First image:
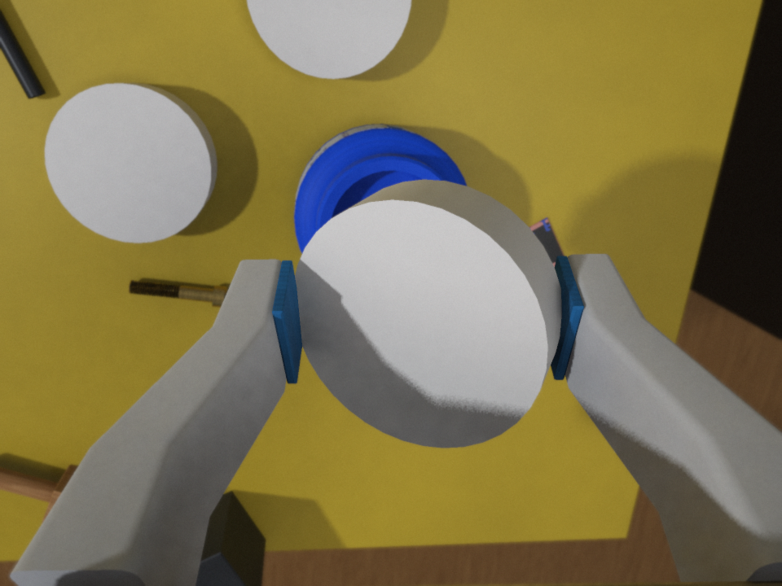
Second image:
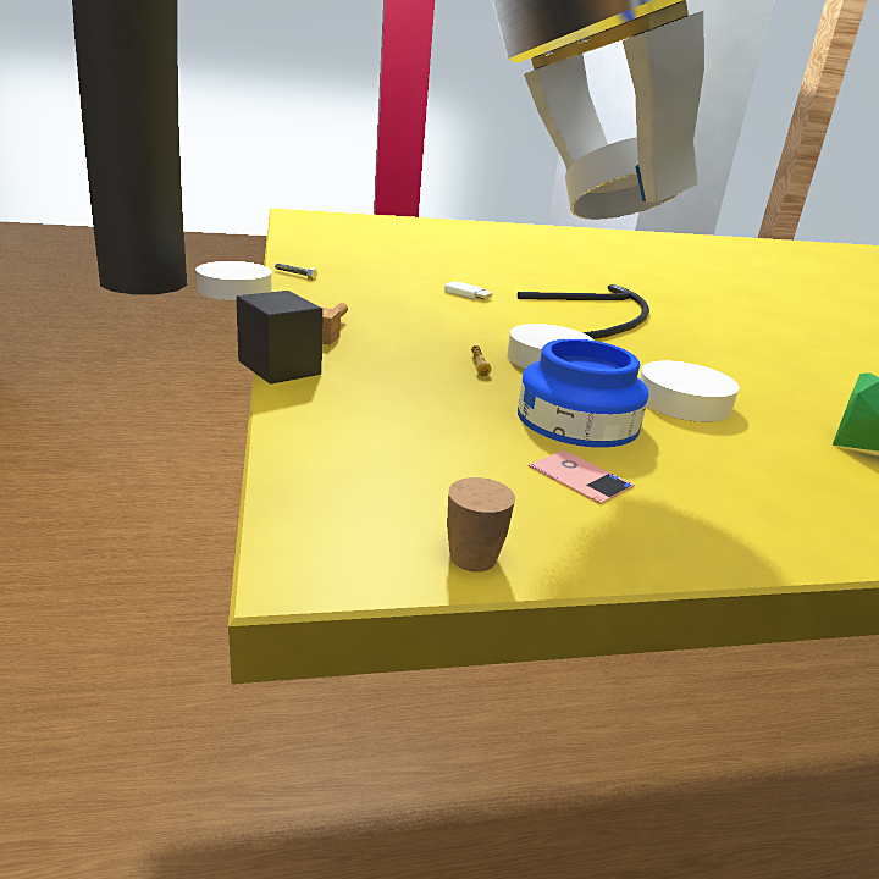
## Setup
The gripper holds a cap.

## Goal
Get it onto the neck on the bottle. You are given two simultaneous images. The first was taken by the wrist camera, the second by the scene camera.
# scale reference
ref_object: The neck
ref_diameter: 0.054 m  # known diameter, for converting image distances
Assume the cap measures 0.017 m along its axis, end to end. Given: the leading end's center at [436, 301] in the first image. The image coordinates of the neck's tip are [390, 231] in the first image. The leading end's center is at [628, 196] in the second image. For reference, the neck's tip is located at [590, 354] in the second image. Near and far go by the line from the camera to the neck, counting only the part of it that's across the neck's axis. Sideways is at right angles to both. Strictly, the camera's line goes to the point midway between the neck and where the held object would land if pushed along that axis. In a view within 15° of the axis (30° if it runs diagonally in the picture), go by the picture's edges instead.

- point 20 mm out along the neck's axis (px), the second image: [597, 319]
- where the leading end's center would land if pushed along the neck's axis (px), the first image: [390, 221]
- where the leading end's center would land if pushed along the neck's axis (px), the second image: [597, 354]
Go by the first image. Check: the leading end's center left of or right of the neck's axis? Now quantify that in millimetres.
right, 2 mm
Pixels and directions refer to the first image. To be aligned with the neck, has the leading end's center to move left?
yes
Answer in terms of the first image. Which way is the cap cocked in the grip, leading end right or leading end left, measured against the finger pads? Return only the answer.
right
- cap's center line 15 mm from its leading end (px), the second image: [623, 167]
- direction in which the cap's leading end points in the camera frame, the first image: [0.42, -0.40, 0.82]
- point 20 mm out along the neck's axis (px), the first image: [398, 245]
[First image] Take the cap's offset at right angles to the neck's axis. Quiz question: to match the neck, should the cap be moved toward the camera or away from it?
Away from it
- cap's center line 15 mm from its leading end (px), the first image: [412, 329]
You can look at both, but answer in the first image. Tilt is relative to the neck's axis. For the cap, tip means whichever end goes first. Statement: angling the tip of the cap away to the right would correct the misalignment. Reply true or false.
false
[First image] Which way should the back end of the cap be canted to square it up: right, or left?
It should be canted right.
